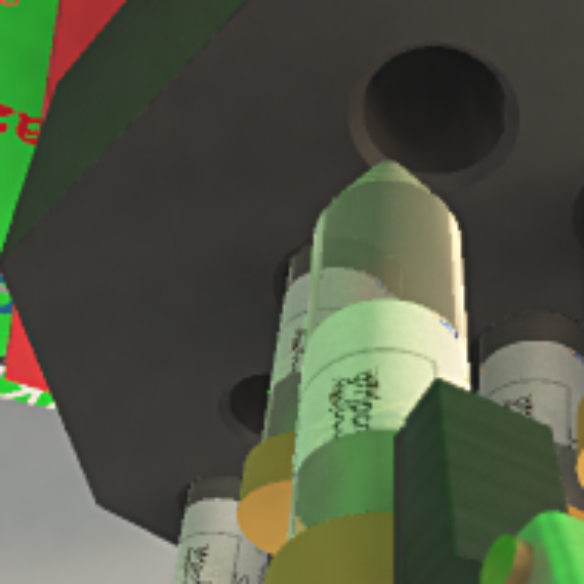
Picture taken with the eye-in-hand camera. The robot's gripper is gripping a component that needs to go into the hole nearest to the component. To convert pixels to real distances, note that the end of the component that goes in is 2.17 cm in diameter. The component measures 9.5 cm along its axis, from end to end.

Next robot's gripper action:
Tilt the component's rear end 3 degrees left and 10 degrees to the far side, pivoting on its tip. Move the component 6.4 mm right and 3.6 mm to the near side. Then slide it straight in.
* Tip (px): (387, 176)
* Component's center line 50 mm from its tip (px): (385, 384)
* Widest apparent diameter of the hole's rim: 145 px
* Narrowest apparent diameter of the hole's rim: 127 px
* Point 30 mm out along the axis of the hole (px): (422, 259)
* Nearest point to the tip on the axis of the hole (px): (430, 162)
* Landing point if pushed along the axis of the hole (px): (392, 137)
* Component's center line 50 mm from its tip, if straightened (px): (360, 430)
